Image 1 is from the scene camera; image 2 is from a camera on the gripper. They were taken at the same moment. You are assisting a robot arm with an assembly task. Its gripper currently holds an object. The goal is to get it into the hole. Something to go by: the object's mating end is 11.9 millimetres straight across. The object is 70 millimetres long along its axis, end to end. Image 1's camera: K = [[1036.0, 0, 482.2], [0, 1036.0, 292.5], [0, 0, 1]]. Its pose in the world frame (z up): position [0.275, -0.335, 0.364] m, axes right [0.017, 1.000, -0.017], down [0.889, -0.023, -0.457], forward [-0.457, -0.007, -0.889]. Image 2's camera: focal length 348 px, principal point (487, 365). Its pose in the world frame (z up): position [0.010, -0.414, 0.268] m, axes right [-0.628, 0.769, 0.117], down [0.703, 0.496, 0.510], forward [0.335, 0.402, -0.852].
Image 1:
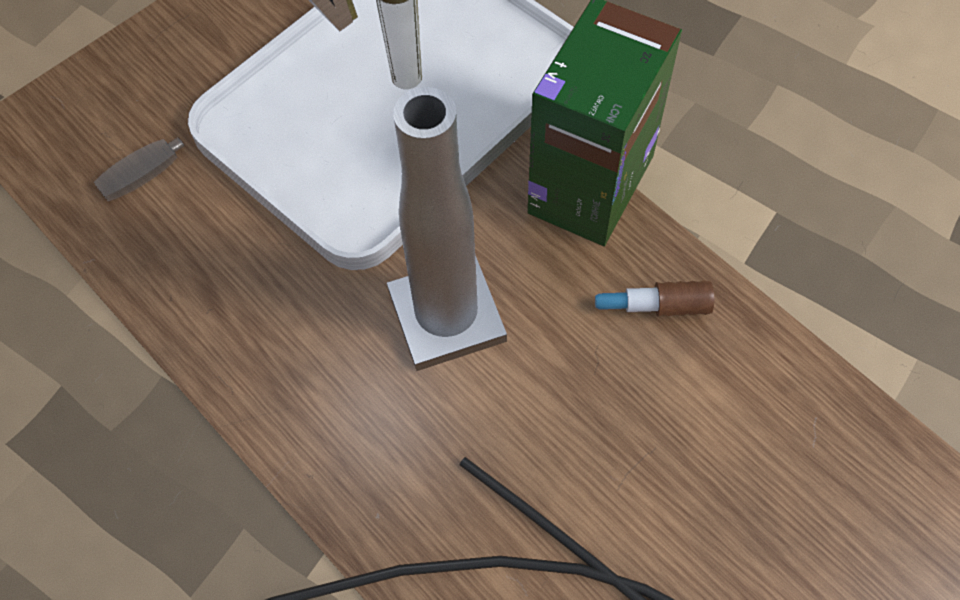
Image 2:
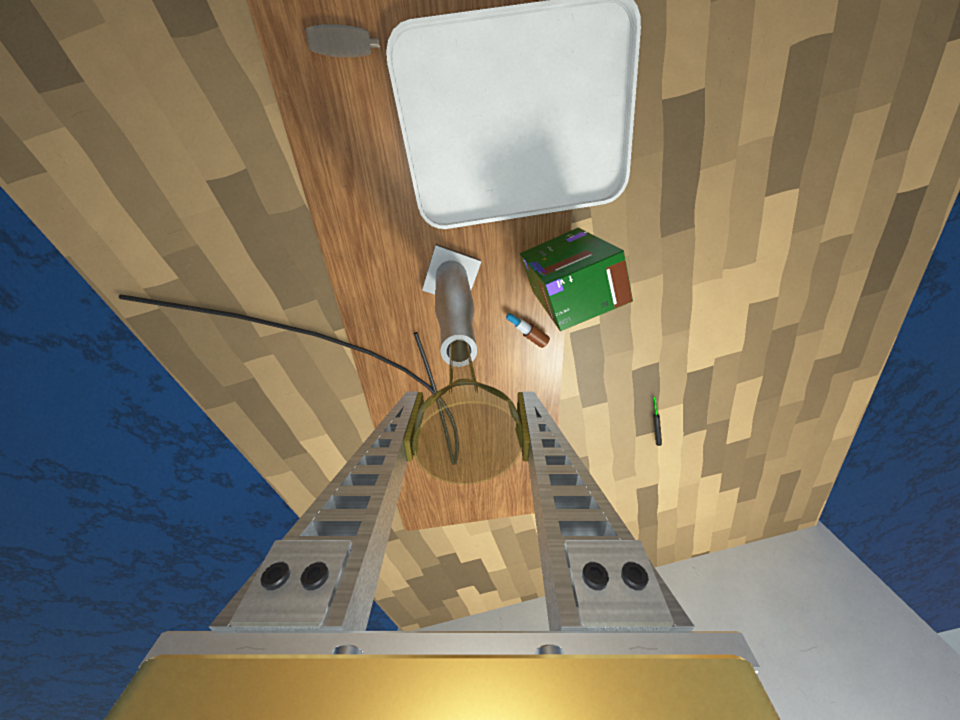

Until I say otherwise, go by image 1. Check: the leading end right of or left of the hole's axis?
Left
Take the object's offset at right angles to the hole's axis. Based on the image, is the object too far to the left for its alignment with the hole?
Yes
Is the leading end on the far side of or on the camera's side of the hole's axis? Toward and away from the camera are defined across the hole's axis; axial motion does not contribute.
Far side
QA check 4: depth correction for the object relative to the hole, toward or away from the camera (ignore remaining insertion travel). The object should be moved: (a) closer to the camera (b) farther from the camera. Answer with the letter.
a
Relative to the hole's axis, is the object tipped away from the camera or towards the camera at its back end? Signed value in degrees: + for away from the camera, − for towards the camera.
0.0
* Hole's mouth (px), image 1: (424, 112)
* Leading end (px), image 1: (406, 77)
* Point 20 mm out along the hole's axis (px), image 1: (420, 70)
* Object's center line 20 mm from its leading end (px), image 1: (401, 32)
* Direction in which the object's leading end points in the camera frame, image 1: [0.02, 0.46, 0.89]
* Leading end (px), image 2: (459, 347)
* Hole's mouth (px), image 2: (458, 351)
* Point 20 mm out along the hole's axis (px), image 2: (460, 370)
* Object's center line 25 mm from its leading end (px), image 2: (461, 373)
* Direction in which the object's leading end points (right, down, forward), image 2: [-0.12, -0.51, 0.85]
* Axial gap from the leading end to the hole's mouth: 9.9 mm
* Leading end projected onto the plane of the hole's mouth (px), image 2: (458, 338)
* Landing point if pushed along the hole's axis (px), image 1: (409, 97)
